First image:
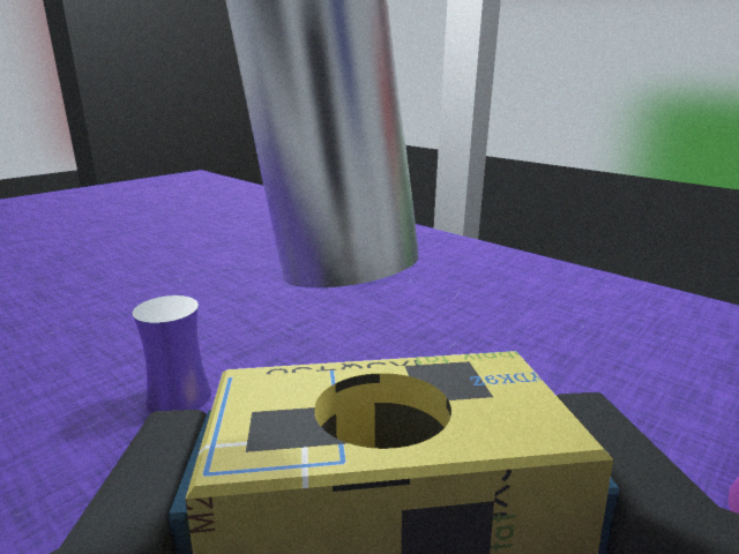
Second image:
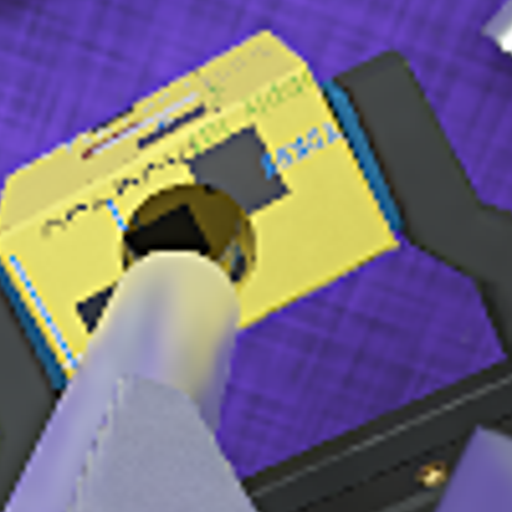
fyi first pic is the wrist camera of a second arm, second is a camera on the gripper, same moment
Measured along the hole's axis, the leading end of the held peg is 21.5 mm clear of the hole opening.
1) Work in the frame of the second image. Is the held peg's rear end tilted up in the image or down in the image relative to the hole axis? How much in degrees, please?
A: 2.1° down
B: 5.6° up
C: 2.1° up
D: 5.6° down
A
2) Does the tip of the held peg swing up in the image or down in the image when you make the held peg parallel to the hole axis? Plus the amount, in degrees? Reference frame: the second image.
2.1° down
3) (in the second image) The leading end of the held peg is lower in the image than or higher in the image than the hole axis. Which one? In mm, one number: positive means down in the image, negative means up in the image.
4
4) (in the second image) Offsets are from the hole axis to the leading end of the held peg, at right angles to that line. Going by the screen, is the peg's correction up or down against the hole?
The correction is up on the screen.
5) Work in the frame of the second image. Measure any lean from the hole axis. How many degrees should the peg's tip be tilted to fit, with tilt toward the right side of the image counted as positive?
-7.9°
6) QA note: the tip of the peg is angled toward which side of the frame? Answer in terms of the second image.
Right
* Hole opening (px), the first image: x=382, y=406
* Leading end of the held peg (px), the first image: x=350, y=264
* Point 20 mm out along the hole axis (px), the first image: x=383, y=270
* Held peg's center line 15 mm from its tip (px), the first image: x=330, y=139
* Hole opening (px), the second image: x=188, y=250
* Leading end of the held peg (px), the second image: x=175, y=313
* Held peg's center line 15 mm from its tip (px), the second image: x=163, y=345
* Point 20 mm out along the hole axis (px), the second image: x=196, y=281
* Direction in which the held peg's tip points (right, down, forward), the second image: [0.16, -0.35, 0.92]
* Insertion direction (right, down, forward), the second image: [0.02, -0.32, 0.95]
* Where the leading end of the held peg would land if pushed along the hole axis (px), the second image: x=168, y=277
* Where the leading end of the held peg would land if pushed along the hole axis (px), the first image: x=353, y=416
